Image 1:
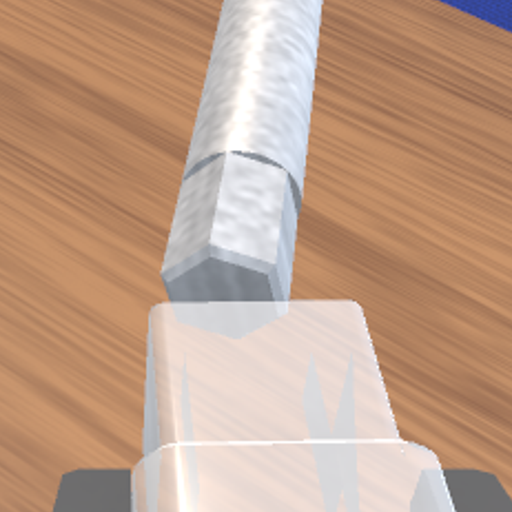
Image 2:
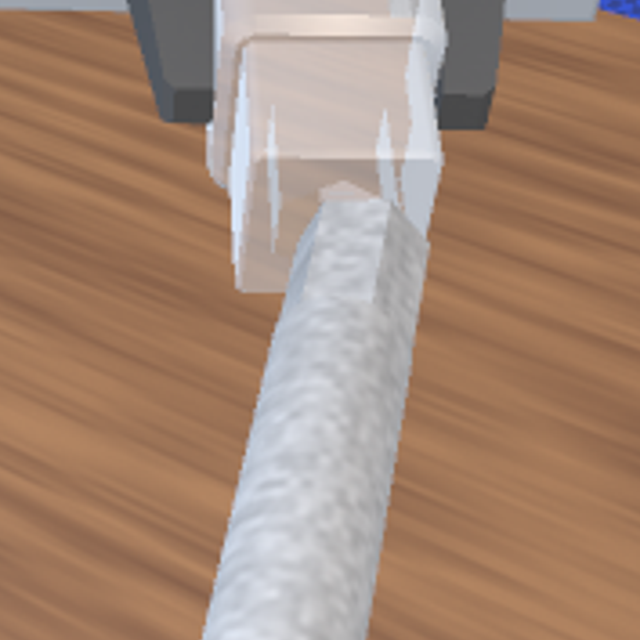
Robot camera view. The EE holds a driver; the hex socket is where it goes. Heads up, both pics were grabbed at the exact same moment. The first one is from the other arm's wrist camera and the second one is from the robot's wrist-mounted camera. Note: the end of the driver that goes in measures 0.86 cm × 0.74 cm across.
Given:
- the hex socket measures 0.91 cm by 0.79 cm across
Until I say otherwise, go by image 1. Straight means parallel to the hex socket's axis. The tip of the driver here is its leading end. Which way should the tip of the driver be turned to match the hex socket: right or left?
Right

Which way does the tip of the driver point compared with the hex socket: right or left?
Left

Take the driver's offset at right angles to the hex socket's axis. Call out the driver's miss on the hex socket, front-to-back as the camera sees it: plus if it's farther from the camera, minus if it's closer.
-3.3 mm
